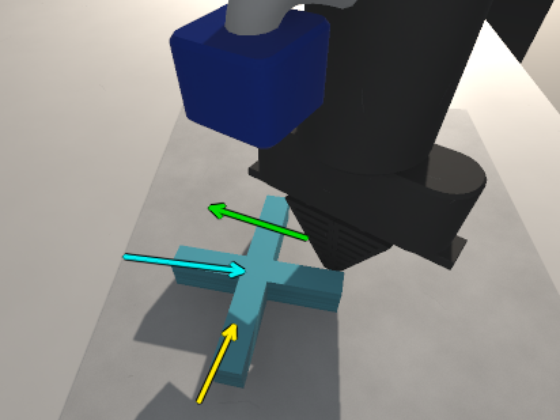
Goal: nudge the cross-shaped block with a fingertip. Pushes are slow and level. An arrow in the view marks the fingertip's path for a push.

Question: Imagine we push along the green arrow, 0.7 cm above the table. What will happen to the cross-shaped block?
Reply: It slides, and turns counterclockwise by about 40° (seen from above).
